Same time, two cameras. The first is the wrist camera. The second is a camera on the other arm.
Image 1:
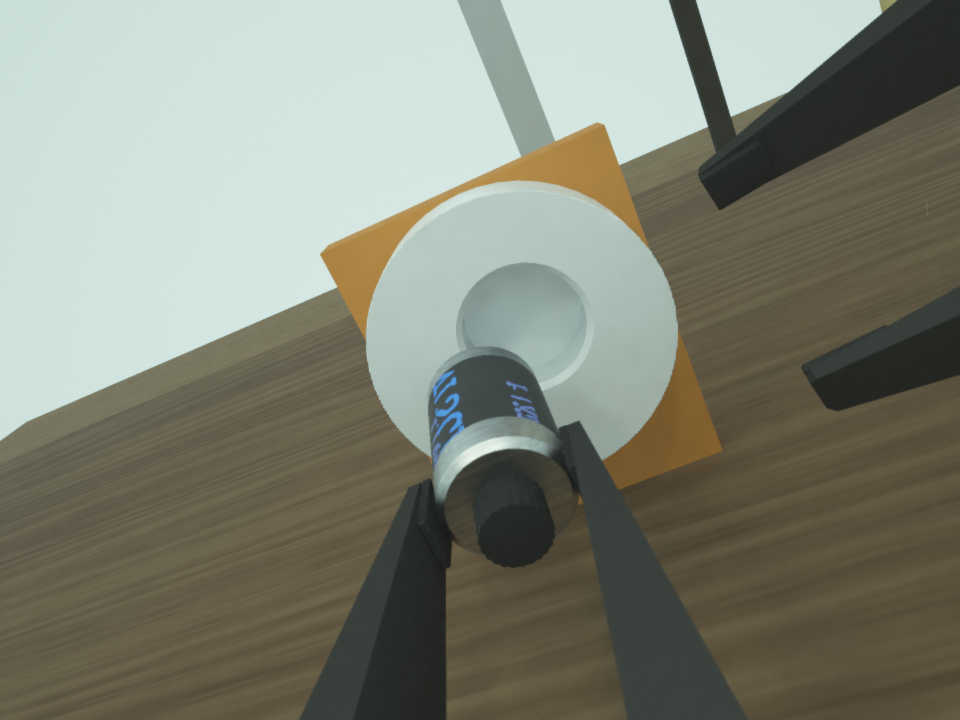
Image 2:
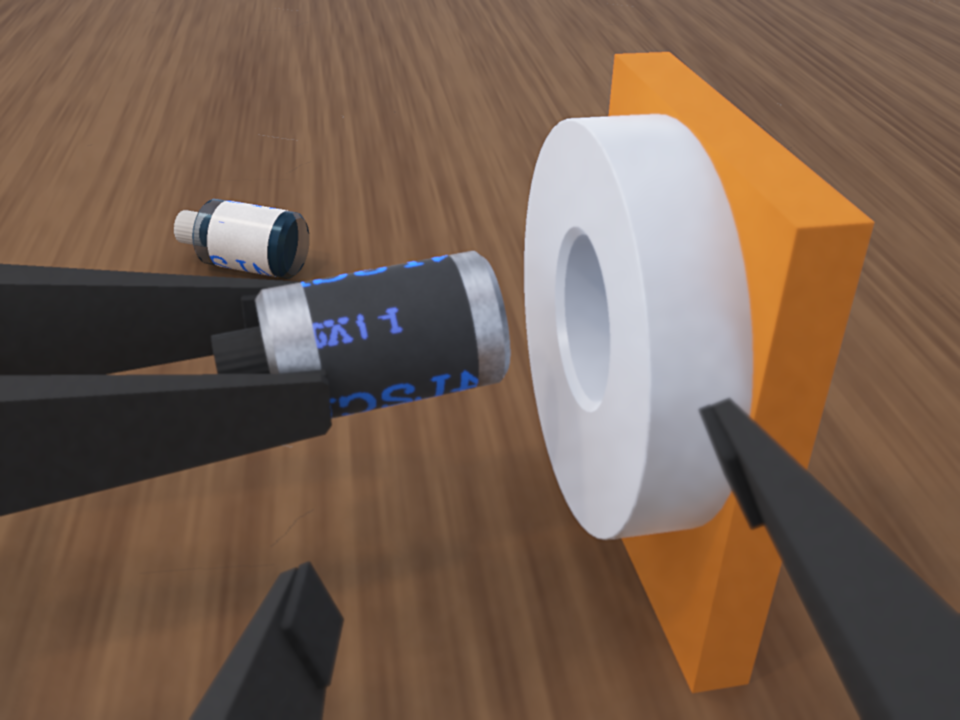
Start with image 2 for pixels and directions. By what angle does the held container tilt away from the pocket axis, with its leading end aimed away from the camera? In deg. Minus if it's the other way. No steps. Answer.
1.4
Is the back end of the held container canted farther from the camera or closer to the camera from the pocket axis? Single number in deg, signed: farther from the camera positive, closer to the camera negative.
-1.4
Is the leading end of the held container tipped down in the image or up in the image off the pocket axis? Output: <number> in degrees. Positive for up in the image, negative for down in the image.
6.2
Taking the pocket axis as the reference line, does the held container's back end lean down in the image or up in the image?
Down
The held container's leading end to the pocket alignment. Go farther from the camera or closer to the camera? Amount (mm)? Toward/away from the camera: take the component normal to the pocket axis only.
Closer, 20 mm
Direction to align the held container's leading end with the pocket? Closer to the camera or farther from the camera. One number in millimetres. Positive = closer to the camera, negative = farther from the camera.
20
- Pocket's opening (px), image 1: (524, 330)
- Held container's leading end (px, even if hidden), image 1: (483, 395)
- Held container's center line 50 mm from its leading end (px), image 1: (504, 486)
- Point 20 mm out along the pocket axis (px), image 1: (528, 352)
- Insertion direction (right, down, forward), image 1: [0.00, -0.37, 0.93]
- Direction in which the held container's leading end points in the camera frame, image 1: [-0.10, -0.40, 0.91]
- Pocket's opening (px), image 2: (580, 319)
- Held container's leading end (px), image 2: (492, 315)
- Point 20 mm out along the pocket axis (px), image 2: (499, 326)
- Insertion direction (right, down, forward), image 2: [0.98, -0.09, 0.18]
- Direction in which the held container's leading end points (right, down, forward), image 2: [0.96, -0.20, 0.20]
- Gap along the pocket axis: 17 mm
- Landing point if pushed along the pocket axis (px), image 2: (557, 310)
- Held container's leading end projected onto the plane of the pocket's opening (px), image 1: (482, 373)
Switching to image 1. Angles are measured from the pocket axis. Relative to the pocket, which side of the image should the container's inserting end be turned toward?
Right
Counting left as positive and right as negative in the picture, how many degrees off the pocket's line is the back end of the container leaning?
-5.7°
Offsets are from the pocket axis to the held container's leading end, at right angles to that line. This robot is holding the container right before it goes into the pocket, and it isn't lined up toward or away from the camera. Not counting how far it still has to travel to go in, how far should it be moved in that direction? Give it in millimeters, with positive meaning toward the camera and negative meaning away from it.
+14 mm
